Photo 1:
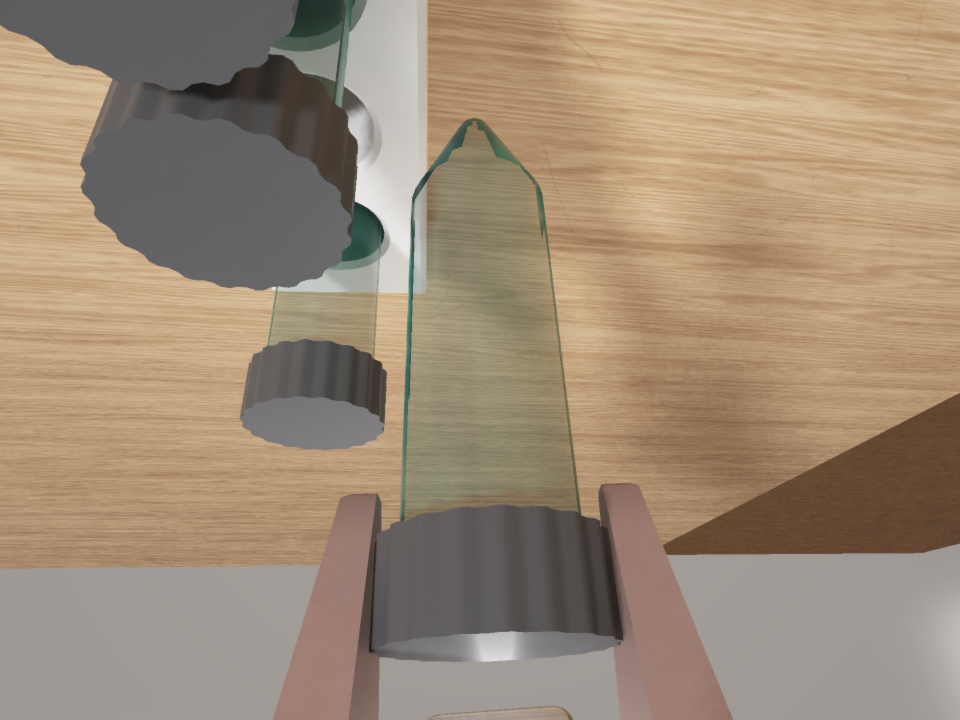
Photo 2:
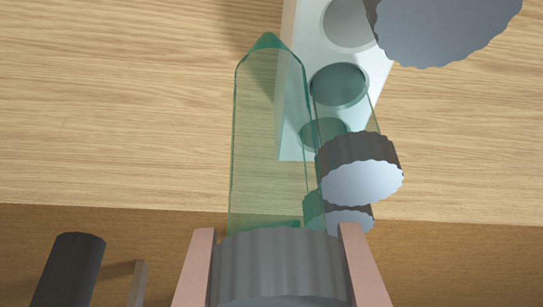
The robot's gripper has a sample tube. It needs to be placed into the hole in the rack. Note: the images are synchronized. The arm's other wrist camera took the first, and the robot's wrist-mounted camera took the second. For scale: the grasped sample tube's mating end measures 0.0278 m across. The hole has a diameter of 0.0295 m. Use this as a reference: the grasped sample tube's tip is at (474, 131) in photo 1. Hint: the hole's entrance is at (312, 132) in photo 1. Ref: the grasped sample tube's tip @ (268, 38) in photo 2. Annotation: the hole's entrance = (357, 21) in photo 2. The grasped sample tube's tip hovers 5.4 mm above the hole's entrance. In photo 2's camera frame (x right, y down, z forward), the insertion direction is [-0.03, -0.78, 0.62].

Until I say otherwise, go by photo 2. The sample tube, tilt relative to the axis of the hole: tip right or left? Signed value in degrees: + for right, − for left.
0.6
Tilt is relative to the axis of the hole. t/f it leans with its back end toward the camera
false
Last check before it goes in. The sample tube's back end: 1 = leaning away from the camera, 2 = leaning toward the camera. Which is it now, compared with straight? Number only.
1
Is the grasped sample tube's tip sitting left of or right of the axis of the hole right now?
Left
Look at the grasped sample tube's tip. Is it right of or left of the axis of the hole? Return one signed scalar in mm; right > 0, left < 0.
-39
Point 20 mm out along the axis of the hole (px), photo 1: (304, 194)
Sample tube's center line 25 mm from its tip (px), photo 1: (477, 208)
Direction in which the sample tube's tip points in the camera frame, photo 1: [-0.03, -0.85, 0.52]
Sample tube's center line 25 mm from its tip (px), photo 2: (270, 77)
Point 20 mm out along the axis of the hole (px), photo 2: (366, 47)
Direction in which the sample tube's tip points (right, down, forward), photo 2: [-0.03, -0.81, 0.58]
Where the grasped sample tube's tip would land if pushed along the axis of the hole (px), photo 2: (268, 31)
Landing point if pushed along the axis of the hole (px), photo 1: (473, 114)
